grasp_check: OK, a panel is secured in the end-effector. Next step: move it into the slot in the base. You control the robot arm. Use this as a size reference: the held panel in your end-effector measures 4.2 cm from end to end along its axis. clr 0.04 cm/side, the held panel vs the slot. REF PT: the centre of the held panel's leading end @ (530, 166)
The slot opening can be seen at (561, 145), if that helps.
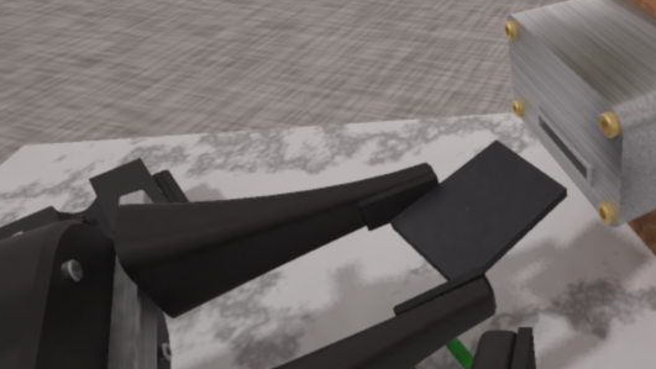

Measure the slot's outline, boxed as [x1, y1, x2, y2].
[538, 114, 586, 179]

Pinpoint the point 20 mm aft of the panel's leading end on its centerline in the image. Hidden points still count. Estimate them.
(483, 206)

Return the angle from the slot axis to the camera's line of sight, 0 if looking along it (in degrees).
69

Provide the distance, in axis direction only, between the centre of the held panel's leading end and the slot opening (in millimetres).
12

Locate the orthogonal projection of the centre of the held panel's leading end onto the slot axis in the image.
(529, 157)

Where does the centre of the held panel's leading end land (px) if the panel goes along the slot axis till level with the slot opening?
(562, 154)

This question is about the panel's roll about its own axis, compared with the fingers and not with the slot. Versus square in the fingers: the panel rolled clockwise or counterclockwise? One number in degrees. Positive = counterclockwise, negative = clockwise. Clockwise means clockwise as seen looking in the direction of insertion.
-1

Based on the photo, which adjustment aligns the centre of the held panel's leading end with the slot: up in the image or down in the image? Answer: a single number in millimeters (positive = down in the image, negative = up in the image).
-3

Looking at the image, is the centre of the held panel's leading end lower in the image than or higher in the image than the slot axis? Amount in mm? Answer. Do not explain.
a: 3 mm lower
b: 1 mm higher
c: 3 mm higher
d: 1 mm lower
a

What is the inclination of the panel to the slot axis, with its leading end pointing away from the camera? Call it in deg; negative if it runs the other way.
8

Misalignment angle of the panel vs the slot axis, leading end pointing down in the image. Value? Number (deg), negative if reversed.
-18

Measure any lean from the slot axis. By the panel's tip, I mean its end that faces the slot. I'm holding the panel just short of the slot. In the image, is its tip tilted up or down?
Up

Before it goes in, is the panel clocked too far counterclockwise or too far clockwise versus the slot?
clockwise

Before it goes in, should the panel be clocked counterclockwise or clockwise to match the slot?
counterclockwise
